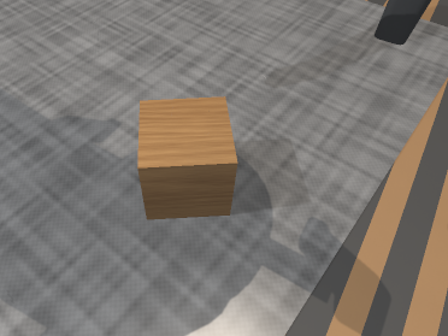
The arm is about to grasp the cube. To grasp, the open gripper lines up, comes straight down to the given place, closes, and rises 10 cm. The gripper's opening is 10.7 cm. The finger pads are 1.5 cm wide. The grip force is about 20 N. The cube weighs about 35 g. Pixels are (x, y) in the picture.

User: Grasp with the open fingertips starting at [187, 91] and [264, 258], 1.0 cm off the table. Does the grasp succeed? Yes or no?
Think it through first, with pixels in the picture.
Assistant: Way in: clear.
The fingers overlap it by 2.9 cm from their tips.
Width at the pads: 3.9 cm
Once gripped, the pads press on it about 5° from head-on.
Weight: about 35 g
Center of mass: [185, 158], 1.7 cm horizontally from the middle of where it's gripped
The pads can hold that.
Answer: Yes
